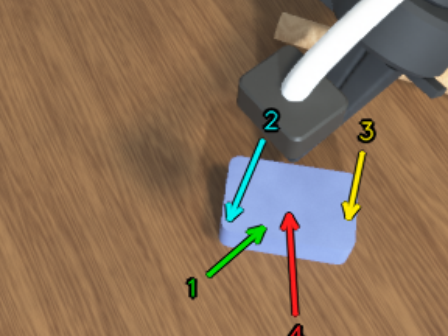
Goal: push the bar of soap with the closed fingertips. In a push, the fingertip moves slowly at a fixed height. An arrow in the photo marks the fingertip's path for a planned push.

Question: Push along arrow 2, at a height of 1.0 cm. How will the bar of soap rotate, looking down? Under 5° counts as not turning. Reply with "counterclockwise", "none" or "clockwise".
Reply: counterclockwise
